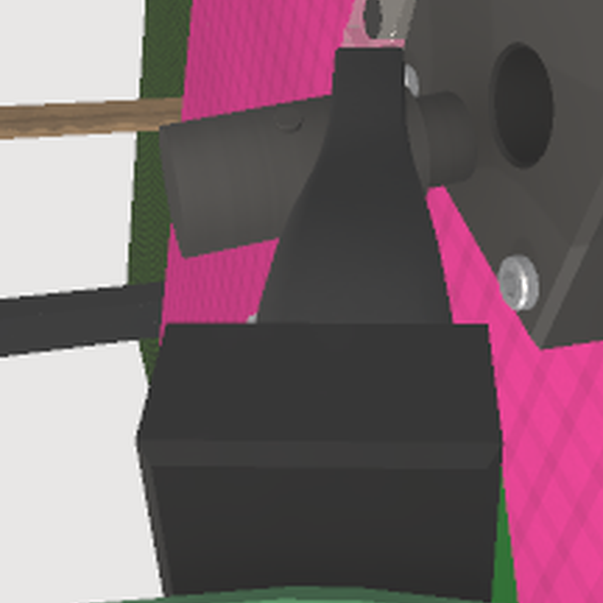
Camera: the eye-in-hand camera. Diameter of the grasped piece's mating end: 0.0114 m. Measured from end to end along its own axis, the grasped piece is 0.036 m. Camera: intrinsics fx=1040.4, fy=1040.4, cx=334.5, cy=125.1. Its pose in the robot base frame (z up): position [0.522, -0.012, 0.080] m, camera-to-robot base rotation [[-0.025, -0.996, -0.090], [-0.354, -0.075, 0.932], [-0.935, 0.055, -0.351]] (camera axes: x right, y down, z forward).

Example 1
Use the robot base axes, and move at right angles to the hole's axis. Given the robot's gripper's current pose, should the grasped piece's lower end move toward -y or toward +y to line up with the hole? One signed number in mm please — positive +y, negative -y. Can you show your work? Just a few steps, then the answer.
Move toward the bottom of the picture ≈ -3.1 mm, along [-0.99, -0.10, 0.00]
Move away from the viewer ≈ -13.2 mm, along [-0.10, 0.99, 0.00]
y: -3.1 × -0.1 + -13.2 × 0.99 = -12.8 mm
Final answer: -12.8
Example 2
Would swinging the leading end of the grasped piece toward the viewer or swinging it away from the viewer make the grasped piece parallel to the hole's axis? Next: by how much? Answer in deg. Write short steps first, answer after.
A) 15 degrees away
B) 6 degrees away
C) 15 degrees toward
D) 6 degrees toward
If it were straight, the grasped piece would be seen about 63° from end-on
It's seen about 69° from end-on
Its back end leans 69 - 63 = 6° away from the viewer, so its leading end points toward the viewer
Final answer: B
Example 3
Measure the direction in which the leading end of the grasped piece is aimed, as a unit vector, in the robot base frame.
[0.13, -0.09, -0.99]
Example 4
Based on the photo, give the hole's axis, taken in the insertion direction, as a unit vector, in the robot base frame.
[0.00, 0.00, -1.00]
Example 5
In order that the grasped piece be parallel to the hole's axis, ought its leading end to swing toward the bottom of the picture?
yes
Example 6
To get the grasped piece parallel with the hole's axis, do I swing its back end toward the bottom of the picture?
no
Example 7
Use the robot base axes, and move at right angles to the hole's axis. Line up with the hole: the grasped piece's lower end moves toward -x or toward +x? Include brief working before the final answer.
Move toward the bottom of the picture ≈ -3.1 mm, along [-0.99, -0.10, 0.00]
Move away from the viewer ≈ -13.2 mm, along [-0.10, 0.99, 0.00]
x: -3.1 × -0.99 + -13.2 × -0.1 = 4.4 mm
Final answer: +x
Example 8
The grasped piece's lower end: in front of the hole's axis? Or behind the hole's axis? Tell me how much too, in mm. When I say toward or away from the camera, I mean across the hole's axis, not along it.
behind, 13.2 mm
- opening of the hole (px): (518, 105)
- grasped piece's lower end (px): (458, 135)
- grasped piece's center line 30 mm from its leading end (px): (220, 182)
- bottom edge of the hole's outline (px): (522, 163)
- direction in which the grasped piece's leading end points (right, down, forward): [0.95, -0.18, 0.25]
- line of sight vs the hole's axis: 59 degrees
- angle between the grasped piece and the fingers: 70 degrees
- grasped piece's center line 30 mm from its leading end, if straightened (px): (221, 151)
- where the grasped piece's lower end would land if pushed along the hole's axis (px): (465, 135)
